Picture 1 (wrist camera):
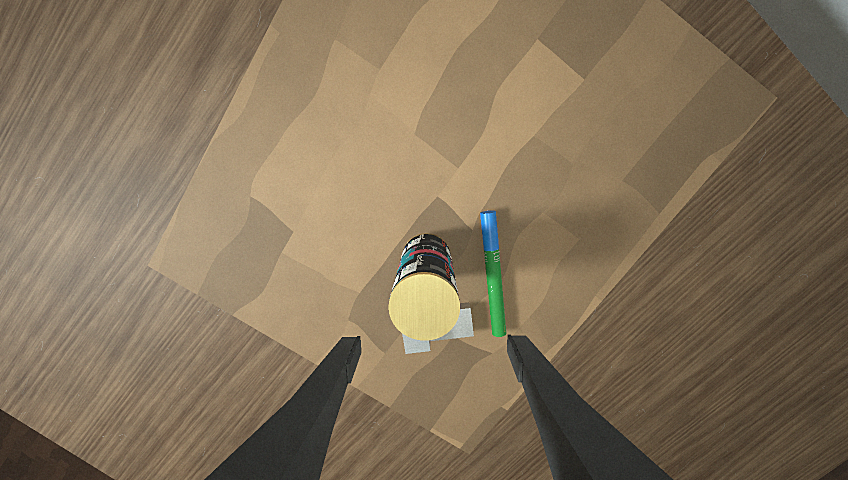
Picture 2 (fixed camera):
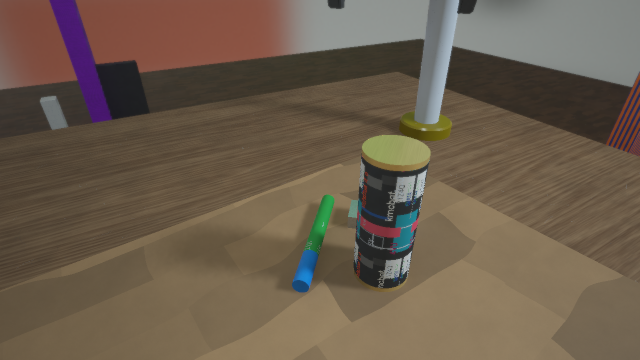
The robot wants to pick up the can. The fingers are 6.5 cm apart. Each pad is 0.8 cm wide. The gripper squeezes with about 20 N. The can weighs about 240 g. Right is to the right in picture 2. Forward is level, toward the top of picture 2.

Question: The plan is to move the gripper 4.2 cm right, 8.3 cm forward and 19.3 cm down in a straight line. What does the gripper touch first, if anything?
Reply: Nothing
